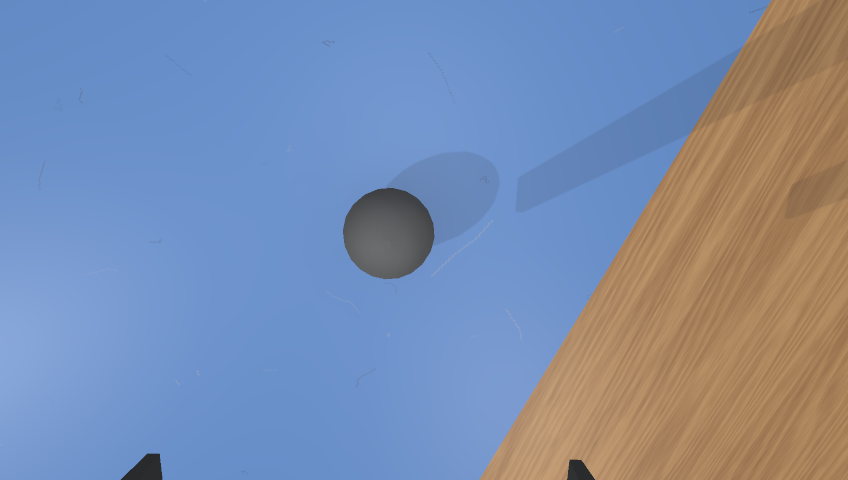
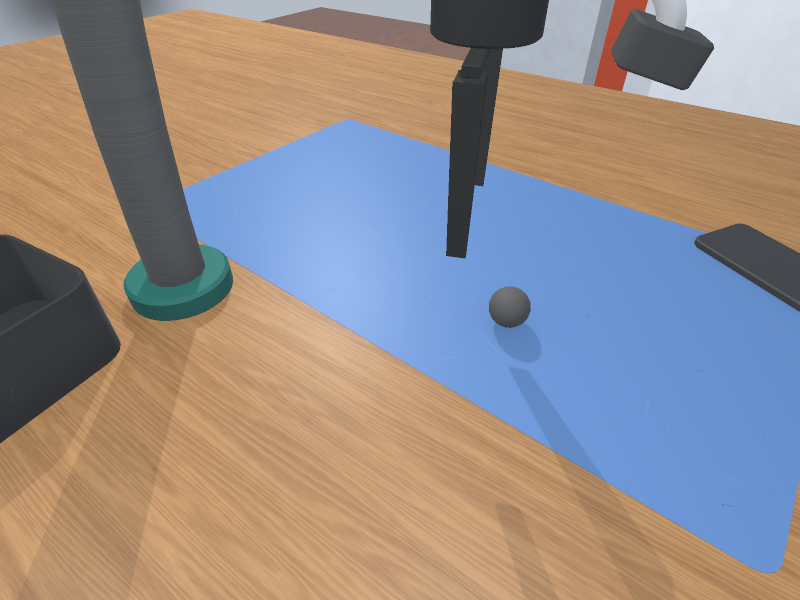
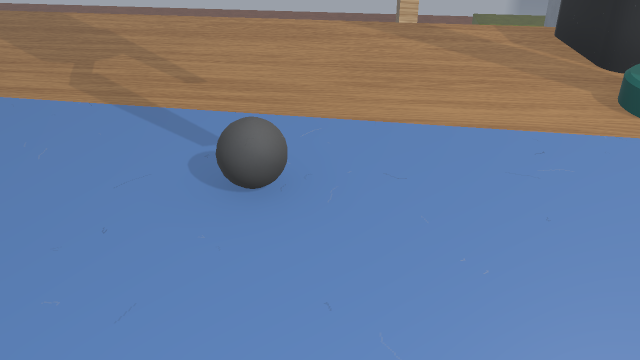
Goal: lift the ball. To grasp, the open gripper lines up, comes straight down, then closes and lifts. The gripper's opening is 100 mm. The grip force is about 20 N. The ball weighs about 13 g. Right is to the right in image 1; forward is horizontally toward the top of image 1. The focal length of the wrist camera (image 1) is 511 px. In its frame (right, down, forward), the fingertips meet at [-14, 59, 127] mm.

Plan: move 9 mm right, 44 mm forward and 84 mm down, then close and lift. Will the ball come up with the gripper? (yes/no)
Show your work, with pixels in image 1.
Open fingertips: [277, 225] and [537, 231]
Their height above the table: 13 mm
Way in: clear.
The fingers overlap it by 21 mm from their tips.
Width at the pads: 34 mm
Once gripped, the pads press on it head-on.
Weight: about 13 g
Center of mass: [388, 233], 1 mm horizontally from the middle of where it's gripped
The pads can hold that.
Answer: yes

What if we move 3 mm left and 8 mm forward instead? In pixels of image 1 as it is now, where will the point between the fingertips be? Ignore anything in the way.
[354, 452]

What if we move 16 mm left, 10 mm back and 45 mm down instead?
[331, 411]
